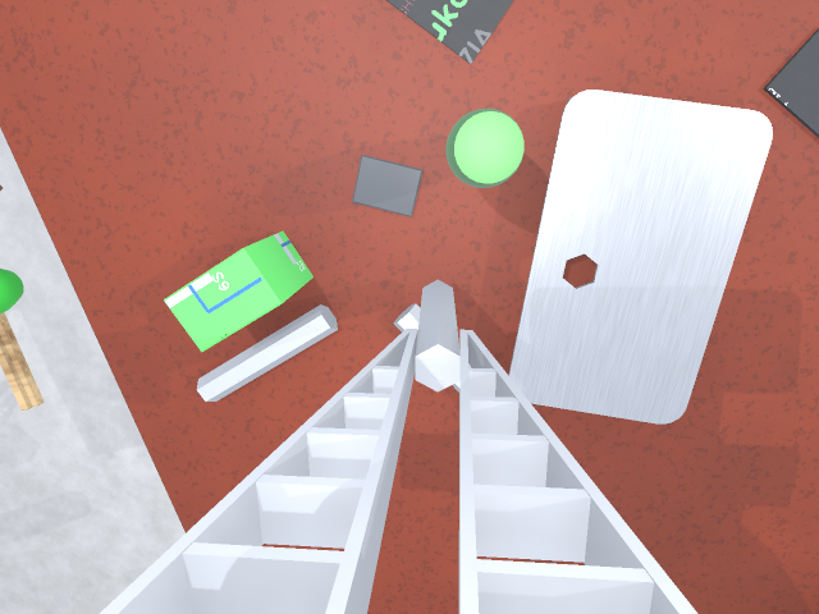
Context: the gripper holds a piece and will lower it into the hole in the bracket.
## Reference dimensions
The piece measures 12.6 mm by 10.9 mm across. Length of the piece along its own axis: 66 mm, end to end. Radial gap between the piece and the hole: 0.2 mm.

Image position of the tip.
(437, 296)
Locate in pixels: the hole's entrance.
(580, 271)
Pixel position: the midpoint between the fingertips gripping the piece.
(438, 342)
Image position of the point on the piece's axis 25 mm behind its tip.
(437, 317)
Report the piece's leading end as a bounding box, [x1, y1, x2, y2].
[422, 280, 452, 311]
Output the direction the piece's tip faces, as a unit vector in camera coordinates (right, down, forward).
[0.05, -0.29, 0.96]
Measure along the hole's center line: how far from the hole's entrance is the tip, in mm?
4.6 mm
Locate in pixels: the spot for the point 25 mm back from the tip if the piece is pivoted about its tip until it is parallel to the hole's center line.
(434, 316)
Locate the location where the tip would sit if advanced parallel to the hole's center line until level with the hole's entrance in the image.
(438, 293)
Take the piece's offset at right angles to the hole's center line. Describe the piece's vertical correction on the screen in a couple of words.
Move it up
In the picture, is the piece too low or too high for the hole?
It's too low in the picture.
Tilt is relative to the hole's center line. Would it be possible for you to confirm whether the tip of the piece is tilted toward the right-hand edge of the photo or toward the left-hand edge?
It is tilted toward the left-hand edge.
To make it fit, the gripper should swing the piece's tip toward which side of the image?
Right
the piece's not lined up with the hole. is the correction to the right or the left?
to the right
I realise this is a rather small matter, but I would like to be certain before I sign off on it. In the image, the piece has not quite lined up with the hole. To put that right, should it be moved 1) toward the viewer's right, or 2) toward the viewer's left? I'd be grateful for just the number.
1
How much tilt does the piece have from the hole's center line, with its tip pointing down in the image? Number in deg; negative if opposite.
0
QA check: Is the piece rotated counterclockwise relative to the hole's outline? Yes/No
Yes
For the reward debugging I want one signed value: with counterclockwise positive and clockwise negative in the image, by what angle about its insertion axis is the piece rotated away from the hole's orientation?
8°
